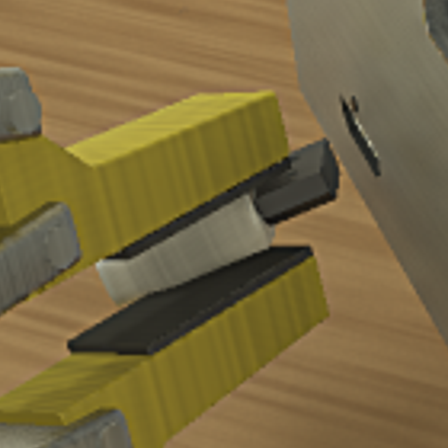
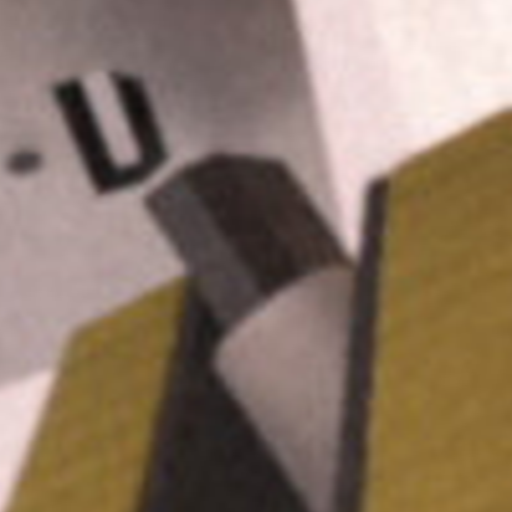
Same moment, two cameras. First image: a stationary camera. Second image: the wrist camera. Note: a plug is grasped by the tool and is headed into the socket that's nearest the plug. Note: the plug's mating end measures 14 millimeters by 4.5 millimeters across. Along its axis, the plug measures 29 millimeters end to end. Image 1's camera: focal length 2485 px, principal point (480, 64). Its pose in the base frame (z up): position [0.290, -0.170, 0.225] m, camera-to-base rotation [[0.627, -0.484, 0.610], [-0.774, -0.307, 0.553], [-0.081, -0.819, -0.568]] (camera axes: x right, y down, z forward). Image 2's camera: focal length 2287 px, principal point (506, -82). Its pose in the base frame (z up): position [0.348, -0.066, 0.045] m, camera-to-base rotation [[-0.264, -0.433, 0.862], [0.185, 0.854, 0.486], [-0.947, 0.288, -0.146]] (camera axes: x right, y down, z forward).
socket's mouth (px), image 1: (360, 139)
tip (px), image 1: (332, 169)
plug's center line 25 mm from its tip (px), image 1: (143, 248)
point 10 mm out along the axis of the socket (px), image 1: (280, 162)
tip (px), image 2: (219, 176)
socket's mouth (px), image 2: (115, 131)
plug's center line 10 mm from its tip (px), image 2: (320, 323)
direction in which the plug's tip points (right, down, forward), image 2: [-0.58, -0.77, 0.26]
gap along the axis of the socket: 3.5 mm
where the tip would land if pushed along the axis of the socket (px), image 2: (203, 122)
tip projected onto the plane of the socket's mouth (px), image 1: (359, 161)

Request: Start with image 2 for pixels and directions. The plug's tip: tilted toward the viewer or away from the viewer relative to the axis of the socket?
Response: toward

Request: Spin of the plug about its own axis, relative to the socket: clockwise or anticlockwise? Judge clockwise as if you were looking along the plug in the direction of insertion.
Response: anticlockwise

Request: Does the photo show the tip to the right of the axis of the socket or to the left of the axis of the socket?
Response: right

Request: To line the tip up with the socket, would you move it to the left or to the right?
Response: left

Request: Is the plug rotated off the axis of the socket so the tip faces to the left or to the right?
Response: left

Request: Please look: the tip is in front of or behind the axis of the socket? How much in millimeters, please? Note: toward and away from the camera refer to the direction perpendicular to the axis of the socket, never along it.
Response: behind, 1.9 mm

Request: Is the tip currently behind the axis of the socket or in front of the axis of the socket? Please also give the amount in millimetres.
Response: behind, 1.9 mm
